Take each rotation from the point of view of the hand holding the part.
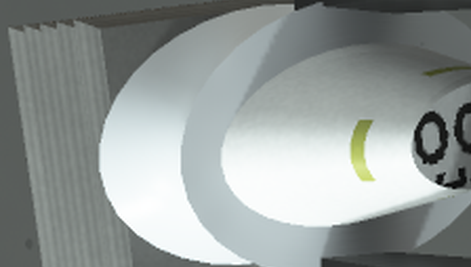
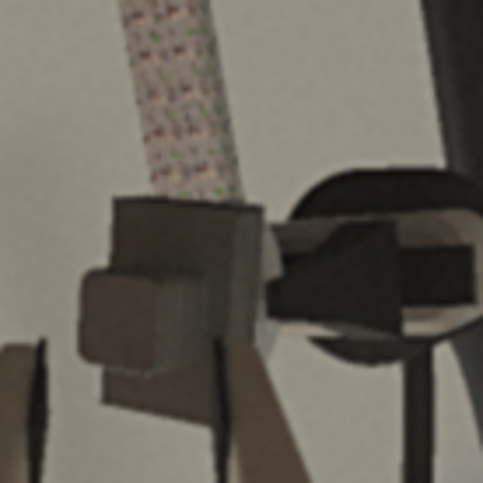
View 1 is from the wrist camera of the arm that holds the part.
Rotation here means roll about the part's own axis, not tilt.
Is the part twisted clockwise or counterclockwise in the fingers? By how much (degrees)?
10° counterclockwise
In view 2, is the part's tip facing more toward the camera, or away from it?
toward
